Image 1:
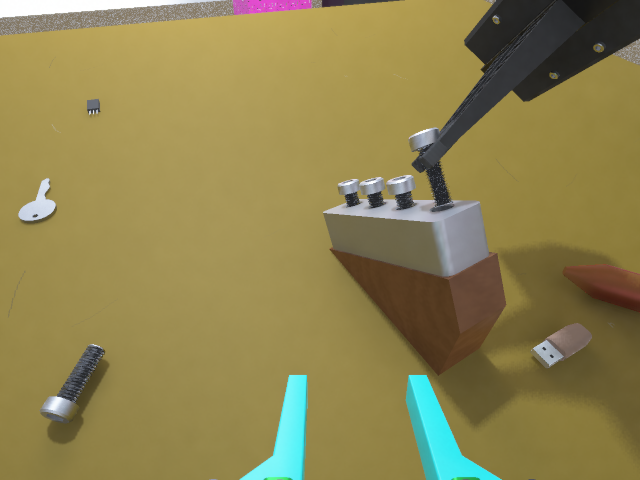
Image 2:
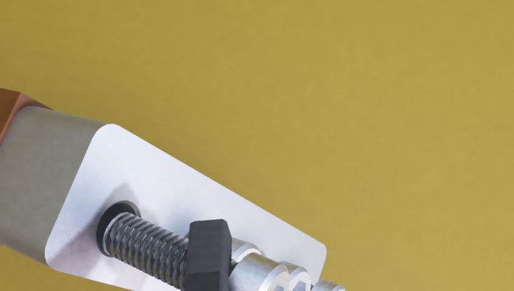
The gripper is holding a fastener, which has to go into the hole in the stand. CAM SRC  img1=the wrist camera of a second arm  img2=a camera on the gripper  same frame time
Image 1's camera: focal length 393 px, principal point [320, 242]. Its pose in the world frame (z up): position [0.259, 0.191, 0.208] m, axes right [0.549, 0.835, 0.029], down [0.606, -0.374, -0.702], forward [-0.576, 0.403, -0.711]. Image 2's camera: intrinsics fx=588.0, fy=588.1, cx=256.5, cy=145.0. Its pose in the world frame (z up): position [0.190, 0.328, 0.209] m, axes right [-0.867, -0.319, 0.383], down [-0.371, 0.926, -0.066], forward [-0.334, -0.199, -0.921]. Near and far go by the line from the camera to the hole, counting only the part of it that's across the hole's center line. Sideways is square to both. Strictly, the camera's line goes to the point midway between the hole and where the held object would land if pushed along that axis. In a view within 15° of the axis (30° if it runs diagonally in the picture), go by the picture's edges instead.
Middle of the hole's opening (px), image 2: [119, 228]

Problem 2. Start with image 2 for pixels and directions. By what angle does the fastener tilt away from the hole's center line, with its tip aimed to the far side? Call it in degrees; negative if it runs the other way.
-11

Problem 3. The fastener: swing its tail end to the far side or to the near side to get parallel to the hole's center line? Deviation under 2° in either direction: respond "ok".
Near side

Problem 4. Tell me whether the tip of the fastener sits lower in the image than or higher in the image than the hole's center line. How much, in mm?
1 mm lower

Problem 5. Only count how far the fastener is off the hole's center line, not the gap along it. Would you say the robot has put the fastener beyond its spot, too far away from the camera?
No

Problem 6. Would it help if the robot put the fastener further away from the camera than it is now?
Yes
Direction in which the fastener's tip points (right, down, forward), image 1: [0.30, 0.95, 0.05]
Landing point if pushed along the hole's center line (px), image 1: [444, 207]
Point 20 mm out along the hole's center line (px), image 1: [433, 169]
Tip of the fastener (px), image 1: [444, 205]
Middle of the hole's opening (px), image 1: [441, 207]
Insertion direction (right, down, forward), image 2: [-0.80, -0.17, 0.57]
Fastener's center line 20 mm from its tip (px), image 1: [432, 167]
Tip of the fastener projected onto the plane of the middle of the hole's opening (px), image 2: [114, 231]
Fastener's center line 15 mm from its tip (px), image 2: [174, 259]
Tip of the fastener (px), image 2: [117, 233]
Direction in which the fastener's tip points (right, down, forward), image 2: [-0.86, -0.29, 0.42]

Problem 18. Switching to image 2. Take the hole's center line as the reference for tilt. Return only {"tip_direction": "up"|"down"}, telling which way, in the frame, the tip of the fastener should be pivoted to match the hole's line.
{"tip_direction": "down"}

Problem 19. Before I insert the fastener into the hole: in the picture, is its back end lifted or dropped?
Dropped

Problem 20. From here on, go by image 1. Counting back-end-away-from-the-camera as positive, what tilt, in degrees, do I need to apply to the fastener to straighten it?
-11 degrees

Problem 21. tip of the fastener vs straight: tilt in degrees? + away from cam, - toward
-11°
